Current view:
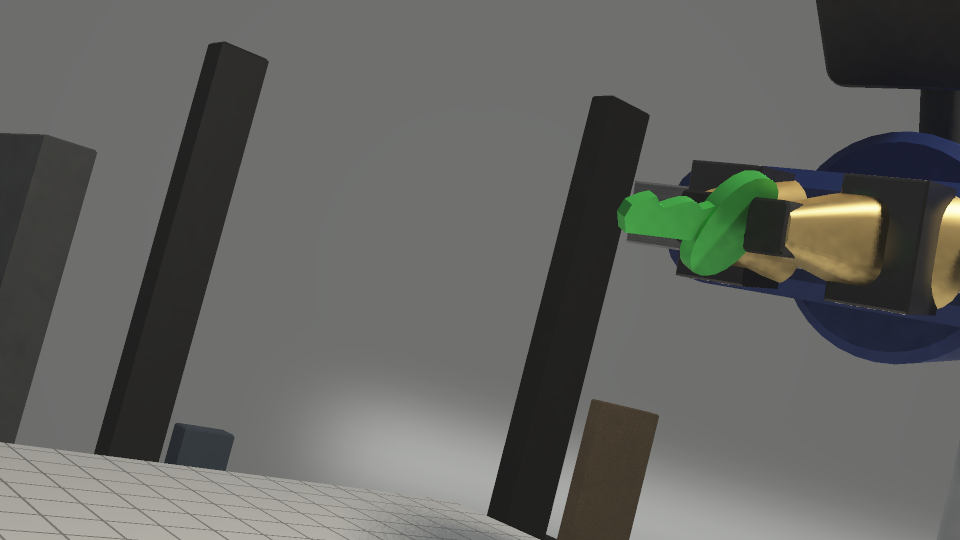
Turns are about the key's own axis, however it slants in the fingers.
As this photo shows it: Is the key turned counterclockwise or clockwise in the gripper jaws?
clockwise
